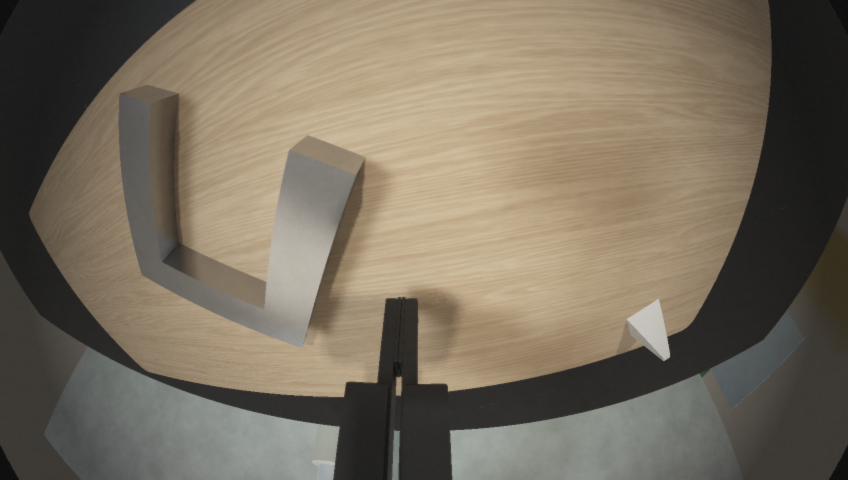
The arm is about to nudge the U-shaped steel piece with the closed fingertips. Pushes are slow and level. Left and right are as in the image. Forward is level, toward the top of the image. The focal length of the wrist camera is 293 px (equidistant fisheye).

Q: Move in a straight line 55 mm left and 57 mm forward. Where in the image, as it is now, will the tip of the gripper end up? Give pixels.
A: [260, 204]

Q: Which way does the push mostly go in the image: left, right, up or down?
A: left

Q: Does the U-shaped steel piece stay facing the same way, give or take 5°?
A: No.
